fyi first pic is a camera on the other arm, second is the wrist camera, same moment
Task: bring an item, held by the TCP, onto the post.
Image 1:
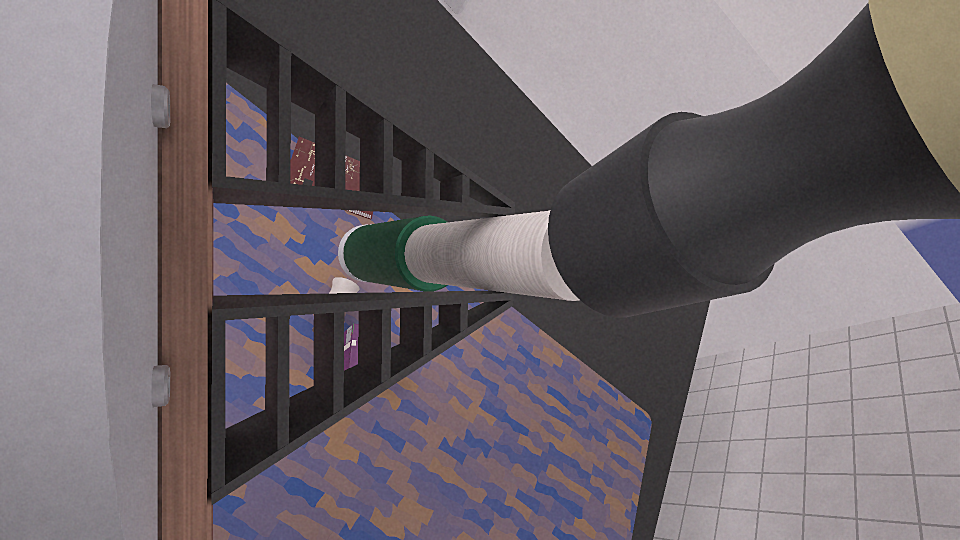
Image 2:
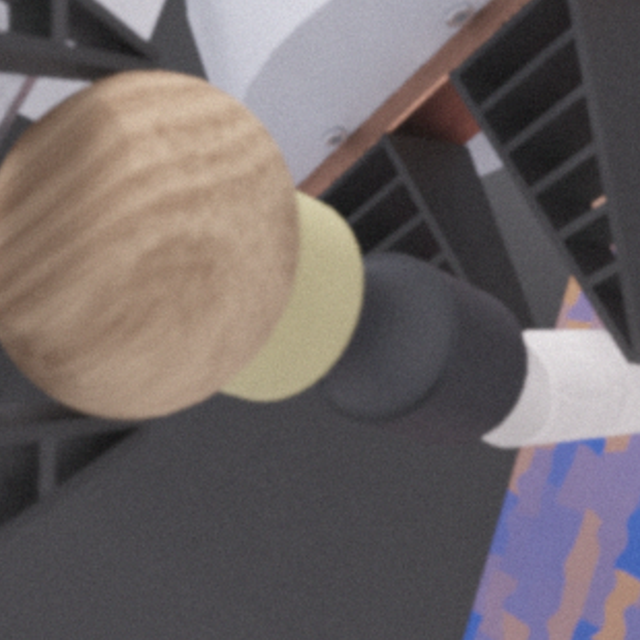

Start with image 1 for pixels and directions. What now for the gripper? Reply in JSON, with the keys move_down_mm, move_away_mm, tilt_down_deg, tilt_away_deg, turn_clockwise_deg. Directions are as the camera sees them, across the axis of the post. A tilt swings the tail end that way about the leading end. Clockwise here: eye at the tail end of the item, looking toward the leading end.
{"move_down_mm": 1.7, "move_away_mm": 3.6, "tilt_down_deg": 16, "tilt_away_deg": 8, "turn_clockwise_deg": 0}
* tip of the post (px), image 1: [576, 254]
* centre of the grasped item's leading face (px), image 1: [609, 244]
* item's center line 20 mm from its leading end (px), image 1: [728, 192]
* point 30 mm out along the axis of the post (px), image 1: [759, 255]
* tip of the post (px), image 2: [500, 389]
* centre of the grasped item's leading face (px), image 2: [448, 364]
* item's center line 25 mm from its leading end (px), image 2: [344, 324]
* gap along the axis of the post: 10.3 mm
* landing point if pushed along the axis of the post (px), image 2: [497, 362]
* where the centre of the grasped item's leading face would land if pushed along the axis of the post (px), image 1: [561, 245]
